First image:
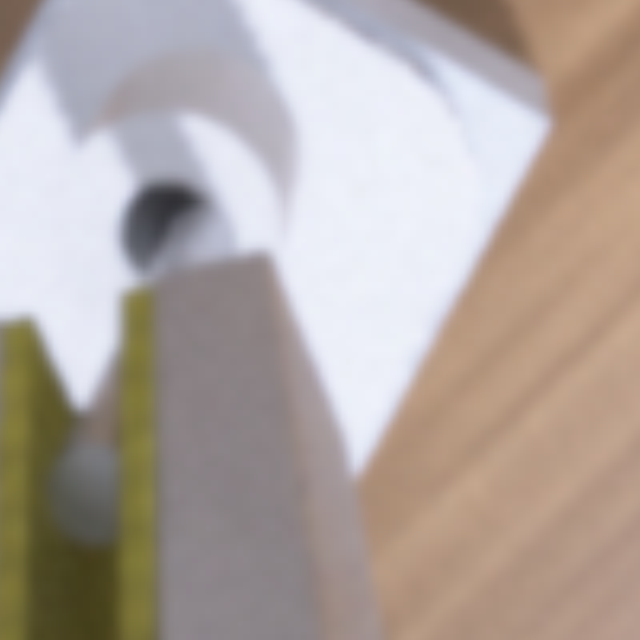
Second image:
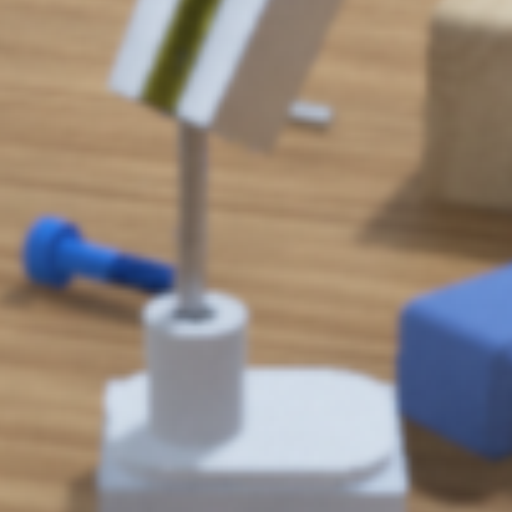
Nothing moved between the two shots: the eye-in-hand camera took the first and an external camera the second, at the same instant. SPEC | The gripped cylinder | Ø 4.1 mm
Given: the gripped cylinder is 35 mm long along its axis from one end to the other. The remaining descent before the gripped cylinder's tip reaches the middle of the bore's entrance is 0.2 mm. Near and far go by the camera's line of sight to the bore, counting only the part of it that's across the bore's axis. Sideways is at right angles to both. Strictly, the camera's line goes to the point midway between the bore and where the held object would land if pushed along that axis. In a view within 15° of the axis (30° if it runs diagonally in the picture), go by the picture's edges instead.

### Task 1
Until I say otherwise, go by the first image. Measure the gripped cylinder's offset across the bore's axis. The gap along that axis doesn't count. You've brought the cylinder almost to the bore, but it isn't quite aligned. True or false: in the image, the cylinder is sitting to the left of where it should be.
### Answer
False
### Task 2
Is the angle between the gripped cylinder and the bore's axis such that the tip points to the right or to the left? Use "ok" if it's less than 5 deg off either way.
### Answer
ok
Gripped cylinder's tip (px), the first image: (203, 243)
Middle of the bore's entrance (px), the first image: (164, 233)
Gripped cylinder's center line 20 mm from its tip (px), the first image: (149, 367)
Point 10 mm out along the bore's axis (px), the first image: (141, 289)
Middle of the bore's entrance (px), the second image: (196, 313)
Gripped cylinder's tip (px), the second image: (190, 305)
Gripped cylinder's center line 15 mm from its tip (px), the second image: (192, 202)
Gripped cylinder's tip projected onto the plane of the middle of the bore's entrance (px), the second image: (190, 307)
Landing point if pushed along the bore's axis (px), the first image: (203, 241)
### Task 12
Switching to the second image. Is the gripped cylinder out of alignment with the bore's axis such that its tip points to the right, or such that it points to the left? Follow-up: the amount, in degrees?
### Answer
Left, 1.0 deg
